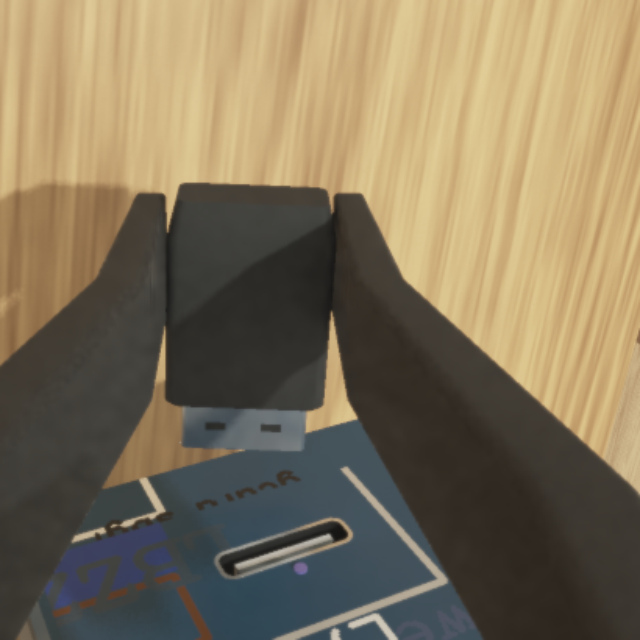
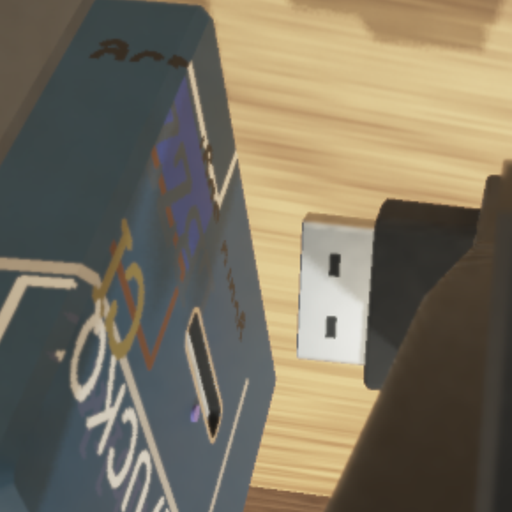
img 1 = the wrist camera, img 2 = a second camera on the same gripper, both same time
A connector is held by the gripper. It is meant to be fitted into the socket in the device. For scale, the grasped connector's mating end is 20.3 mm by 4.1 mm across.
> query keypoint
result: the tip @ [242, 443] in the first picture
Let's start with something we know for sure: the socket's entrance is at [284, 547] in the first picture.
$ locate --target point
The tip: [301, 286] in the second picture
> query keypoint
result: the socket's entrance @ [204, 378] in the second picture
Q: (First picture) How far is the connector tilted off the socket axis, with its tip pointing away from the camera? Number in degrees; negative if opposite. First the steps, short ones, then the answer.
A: Tip at [242, 443]
30 mm back along its center line: [249, 276]
If it were straight, that would be at [241, 278]
The difference has a component of 1.6 px away from the camera
At about 2.86 px/mm, that's 1.6 / 2.86 = 0.6 mm
Its rear end leans asin(0.6 / 30) = 1° that way, so its tip points toward the camera
Final answer: -1

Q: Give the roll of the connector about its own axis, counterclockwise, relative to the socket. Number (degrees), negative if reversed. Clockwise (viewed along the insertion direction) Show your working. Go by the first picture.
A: Across its tip, its midline runs from [180, 441] to [304, 445]
Matched to the socket, that would run from [184, 456] to [297, 430]
So it's rolled about 25° clockwise
Final answer: -25

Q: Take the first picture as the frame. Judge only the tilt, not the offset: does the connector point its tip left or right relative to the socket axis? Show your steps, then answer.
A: Tip at [242, 443]
30 mm back along its center line: [249, 276]
If it were straight, that would be at [241, 278]
The difference has a component of 8.1 px right
At about 6.57 px/mm, that's 8.1 / 6.57 = 1.2 mm
Its rear end leans asin(1.2 / 30) = 2° that way, so its tip points left
Final answer: Left

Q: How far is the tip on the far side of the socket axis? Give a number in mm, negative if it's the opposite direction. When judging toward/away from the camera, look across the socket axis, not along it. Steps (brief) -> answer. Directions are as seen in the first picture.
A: The first picture: tip at [242, 443], socket at [284, 547]
The second picture: tip at [301, 286], socket at [204, 378]
Let g be the gap along the axis, d the offset away from the first picture's camera, and s the offset to the right in the first picture
s ≈ -6.9 mm
In the first picture it looks 15.9 mm out along the axis: 0.75 g + 0.66 d + 0.02 s = 15.9
In the second picture it looks 10.9 mm out along the axis: 0.97 g + 0.23 d + 0.12 s = 10.9
Solving: g = 8.7 mm, d = 14.5 mm
Final answer: 14.5
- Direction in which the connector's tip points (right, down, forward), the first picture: [-0.04, 0.93, 0.36]
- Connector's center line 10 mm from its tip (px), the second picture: [377, 294]
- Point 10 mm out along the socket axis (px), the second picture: [287, 384]
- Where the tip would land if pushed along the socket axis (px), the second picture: [235, 281]
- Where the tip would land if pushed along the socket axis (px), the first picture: [242, 486]
